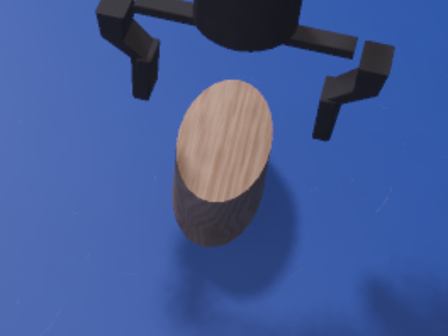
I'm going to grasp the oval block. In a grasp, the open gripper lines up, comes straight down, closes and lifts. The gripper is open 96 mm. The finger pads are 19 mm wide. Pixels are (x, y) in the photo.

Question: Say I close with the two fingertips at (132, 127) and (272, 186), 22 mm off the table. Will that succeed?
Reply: Yes
